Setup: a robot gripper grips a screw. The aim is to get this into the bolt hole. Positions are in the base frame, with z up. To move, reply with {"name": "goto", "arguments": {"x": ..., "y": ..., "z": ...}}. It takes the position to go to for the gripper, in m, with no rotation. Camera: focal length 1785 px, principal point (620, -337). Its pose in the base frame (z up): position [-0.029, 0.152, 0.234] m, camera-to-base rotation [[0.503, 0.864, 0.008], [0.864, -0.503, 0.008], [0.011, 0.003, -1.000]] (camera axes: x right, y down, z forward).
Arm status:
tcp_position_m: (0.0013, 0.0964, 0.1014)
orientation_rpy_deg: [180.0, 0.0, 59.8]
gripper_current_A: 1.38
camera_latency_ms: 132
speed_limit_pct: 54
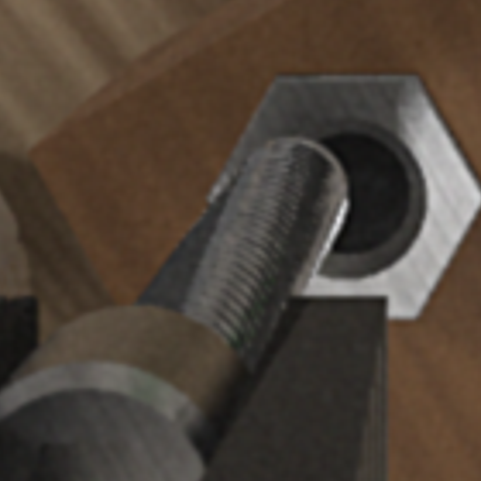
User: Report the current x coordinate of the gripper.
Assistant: 0.0013
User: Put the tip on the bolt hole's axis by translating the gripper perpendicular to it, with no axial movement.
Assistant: {"name": "goto", "arguments": {"x": 0.0053, "y": 0.1000, "z": 0.1014}}
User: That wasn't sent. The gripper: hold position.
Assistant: {"name": "goto", "arguments": {"x": 0.0013, "y": 0.0964, "z": 0.1014}}
